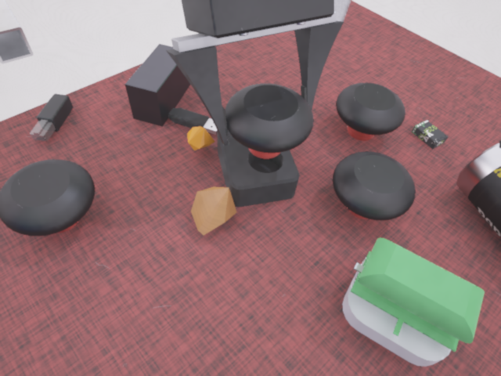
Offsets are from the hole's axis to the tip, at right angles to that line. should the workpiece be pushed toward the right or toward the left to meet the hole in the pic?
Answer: toward the right
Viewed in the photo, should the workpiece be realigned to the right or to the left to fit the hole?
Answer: Right
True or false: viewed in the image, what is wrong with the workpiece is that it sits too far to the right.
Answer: False
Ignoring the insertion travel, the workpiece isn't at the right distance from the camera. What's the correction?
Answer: Move it farther from the camera.
